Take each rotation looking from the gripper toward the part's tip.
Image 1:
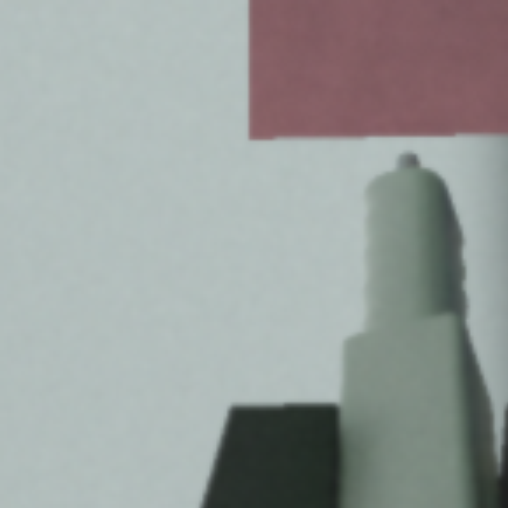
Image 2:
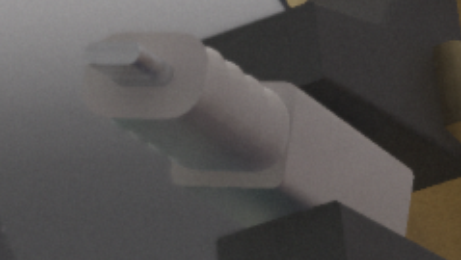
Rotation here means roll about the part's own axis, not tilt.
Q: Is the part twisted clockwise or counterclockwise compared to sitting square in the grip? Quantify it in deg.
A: counterclockwise, 17°
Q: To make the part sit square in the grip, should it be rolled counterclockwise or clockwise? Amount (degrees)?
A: clockwise, 17°
